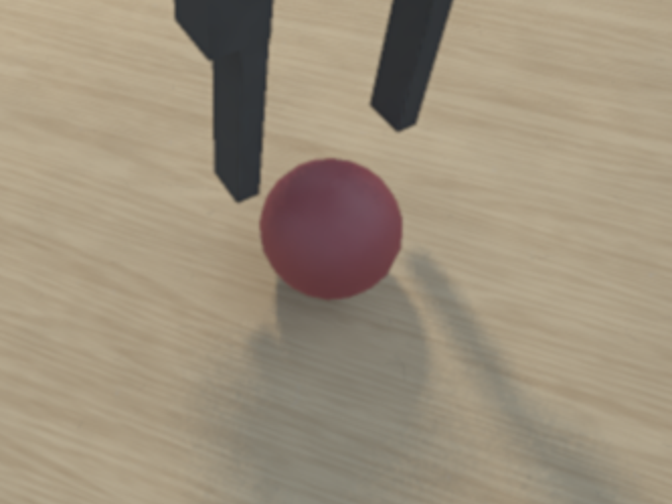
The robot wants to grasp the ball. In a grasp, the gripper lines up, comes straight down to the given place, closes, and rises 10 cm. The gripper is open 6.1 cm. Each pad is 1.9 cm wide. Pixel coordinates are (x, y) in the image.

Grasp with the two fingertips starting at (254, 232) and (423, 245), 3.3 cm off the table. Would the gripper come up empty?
No.
